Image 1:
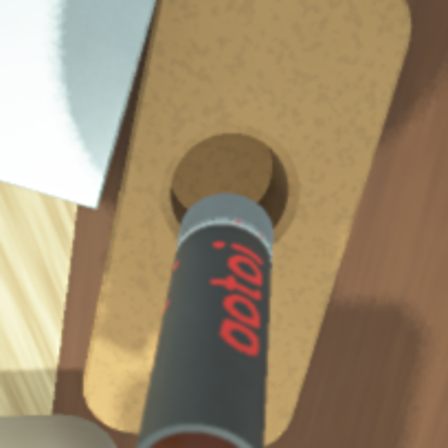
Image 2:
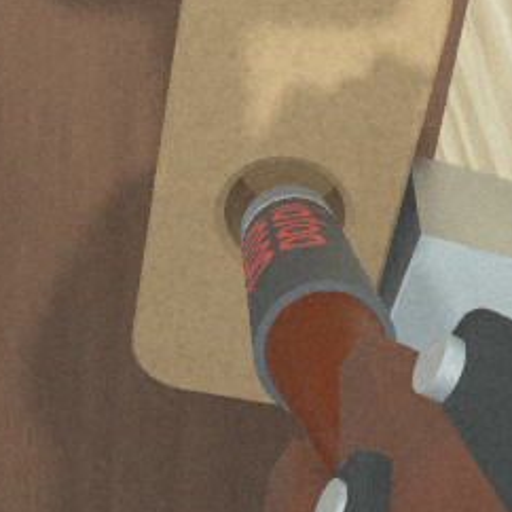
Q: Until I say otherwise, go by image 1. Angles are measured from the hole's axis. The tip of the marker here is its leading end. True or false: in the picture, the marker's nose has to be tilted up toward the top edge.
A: False
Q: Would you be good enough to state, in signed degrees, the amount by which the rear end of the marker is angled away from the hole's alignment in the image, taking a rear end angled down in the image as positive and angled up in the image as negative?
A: +16°
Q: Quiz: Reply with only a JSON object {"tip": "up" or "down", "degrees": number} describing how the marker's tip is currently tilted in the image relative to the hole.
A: {"tip": "up", "degrees": 16}
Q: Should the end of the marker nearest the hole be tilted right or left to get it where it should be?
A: left
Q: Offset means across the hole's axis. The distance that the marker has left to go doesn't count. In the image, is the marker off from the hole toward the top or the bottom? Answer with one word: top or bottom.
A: bottom
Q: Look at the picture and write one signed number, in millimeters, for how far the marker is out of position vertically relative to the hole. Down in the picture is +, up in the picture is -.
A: +4.5 mm
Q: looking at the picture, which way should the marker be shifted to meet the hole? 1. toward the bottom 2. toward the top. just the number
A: 2
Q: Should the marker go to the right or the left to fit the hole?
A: It should go to the right.
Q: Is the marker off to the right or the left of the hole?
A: It's off to the left.
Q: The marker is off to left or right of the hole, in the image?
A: Left
